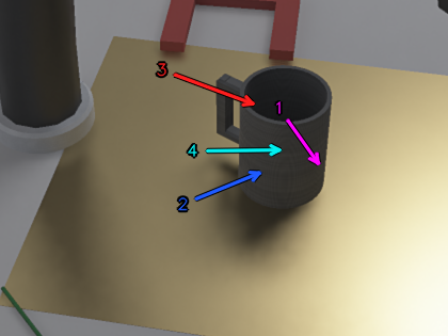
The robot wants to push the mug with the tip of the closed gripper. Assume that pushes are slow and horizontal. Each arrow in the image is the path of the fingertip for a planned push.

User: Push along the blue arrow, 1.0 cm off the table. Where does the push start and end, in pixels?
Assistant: From (196, 198) to (259, 173)

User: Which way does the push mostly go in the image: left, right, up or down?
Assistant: right

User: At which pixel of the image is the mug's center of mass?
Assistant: (276, 139)

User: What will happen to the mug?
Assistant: It slides along with almost no turn.
